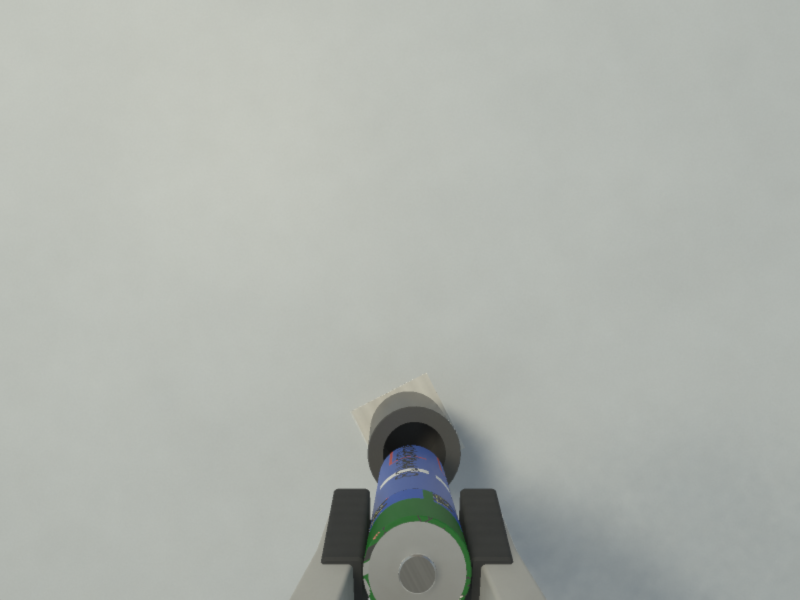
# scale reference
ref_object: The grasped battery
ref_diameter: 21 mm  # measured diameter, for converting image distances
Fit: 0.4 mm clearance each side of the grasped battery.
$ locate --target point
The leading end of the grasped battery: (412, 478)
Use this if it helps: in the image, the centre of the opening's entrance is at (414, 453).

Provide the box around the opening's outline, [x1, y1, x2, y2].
[382, 421, 445, 485]

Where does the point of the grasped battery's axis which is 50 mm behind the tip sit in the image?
(415, 534)

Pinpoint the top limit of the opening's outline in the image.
(414, 421)

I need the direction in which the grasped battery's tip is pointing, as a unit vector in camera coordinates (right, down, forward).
[0.00, 0.07, 1.00]

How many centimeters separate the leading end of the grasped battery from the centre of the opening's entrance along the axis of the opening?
Can't tell exactly when looking along the axis: roughly 0.00 to 1.70 cm. A side view would help.

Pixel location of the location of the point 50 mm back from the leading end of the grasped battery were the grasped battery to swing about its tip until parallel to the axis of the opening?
(424, 539)

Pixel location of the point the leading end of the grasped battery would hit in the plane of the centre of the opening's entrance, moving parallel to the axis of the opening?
(409, 467)

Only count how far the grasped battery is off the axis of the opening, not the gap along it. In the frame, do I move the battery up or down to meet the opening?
up

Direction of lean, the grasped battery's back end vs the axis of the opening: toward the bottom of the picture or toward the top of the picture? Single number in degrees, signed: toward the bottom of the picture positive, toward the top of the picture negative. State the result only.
-1

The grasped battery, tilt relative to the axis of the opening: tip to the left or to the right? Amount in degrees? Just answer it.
right, 2°

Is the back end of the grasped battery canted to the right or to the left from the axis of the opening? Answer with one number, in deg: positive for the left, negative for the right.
2
